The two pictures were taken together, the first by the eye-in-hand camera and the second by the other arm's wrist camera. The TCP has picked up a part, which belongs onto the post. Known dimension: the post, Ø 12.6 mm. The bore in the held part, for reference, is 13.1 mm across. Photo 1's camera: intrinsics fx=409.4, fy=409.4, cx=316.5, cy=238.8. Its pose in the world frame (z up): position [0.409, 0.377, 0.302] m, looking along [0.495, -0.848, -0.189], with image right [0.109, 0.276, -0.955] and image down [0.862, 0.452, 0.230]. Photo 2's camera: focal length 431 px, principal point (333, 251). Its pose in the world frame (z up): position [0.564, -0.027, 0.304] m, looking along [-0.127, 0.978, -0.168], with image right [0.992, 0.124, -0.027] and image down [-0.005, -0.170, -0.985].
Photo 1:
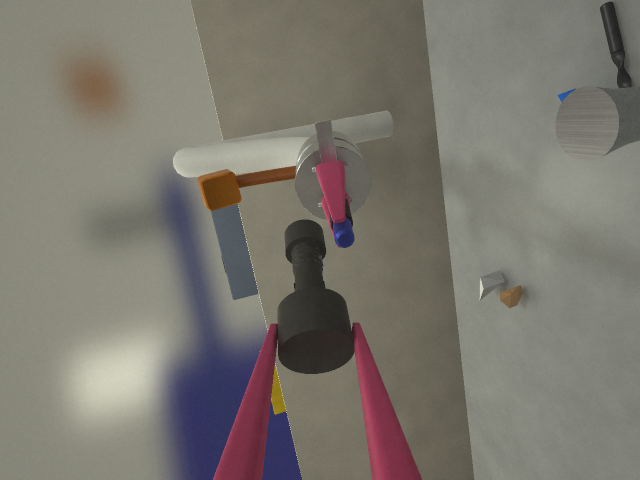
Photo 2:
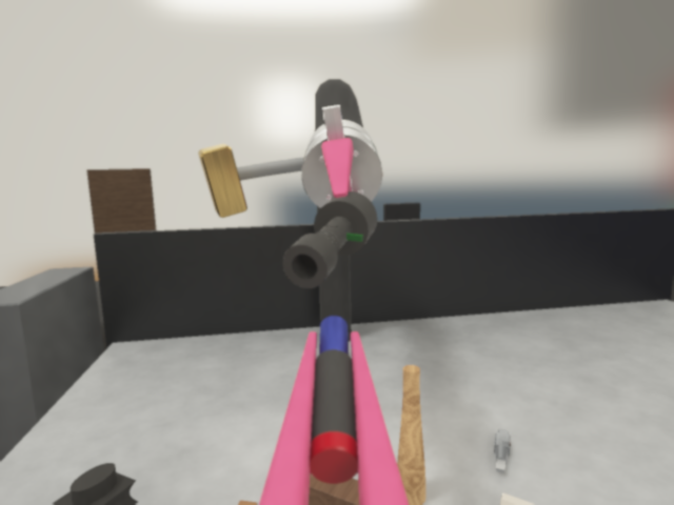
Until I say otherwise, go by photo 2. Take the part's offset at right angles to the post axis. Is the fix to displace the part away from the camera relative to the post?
Yes

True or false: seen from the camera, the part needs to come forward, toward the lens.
False

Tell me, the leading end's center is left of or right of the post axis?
left

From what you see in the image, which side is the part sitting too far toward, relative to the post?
The left

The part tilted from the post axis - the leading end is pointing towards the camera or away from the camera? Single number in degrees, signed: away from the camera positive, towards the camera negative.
-1

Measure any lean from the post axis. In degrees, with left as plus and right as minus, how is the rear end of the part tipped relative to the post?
-18°

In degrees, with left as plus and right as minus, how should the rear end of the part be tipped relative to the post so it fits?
+18°
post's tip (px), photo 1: (344, 240)
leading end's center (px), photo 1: (303, 234)
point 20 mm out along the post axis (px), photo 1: (347, 253)
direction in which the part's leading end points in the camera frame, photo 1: [-0.09, -0.65, 0.75]
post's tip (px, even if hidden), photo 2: (333, 325)
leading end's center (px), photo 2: (304, 266)
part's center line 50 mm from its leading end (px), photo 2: (336, 232)
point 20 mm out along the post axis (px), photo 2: (333, 302)
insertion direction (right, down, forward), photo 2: [0.00, 0.41, -0.91]
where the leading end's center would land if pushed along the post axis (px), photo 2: (302, 280)
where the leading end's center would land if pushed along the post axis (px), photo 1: (304, 225)
